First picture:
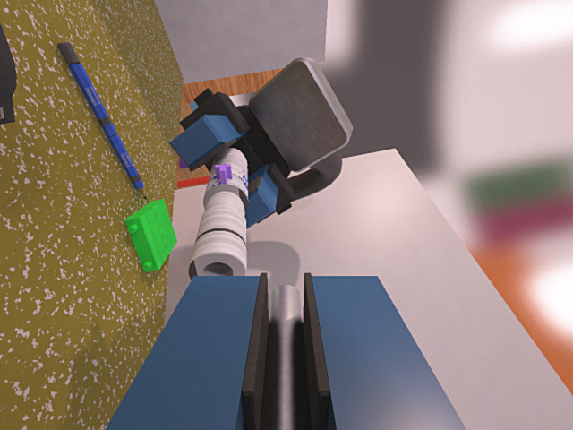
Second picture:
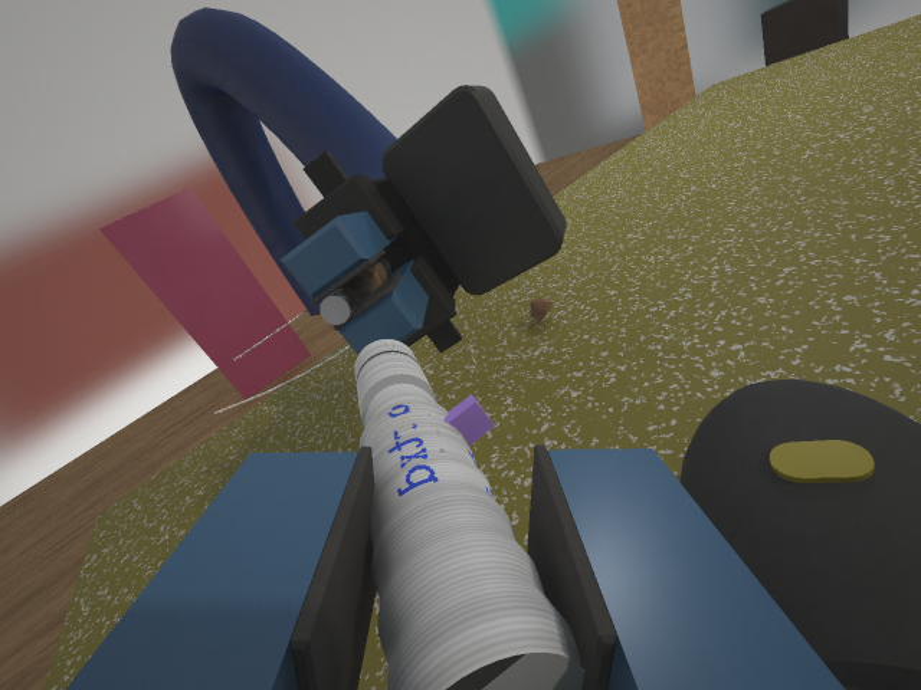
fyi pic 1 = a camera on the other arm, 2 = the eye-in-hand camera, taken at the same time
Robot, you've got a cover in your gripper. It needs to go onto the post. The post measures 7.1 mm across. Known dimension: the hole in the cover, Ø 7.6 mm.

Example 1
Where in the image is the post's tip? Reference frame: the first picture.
[285, 297]
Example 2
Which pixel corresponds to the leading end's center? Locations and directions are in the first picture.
[218, 273]
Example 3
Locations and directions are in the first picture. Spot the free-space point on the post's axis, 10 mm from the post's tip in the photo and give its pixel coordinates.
[285, 273]
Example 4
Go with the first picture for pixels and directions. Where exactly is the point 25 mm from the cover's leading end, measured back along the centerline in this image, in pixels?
[224, 218]
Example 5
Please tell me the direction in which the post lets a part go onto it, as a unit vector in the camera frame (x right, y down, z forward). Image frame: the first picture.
[0.00, 0.35, -0.94]
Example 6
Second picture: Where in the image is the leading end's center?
[385, 367]
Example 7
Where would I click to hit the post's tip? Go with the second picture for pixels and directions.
[335, 310]
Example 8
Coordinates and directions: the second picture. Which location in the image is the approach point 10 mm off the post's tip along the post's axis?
[322, 322]
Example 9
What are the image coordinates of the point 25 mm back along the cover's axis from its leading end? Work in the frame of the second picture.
[401, 417]
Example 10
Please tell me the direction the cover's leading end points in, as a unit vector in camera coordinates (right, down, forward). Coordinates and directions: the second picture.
[-0.27, -0.30, 0.91]
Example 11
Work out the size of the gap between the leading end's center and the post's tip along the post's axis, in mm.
5 mm
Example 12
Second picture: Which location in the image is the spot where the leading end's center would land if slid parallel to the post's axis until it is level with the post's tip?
[389, 359]
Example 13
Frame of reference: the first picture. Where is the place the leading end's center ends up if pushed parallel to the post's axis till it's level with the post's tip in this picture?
[212, 286]
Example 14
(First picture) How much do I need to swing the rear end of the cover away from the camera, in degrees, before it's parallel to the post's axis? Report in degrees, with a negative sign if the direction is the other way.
11
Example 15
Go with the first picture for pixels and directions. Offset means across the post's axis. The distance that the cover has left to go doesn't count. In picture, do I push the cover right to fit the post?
Yes
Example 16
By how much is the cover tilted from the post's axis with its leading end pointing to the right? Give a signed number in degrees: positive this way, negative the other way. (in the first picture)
10
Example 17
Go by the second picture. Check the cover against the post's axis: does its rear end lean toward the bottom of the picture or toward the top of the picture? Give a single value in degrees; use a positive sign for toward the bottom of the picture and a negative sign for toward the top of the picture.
-1
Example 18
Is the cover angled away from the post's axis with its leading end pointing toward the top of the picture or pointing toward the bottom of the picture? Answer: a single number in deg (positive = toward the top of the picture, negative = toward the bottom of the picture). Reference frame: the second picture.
-1
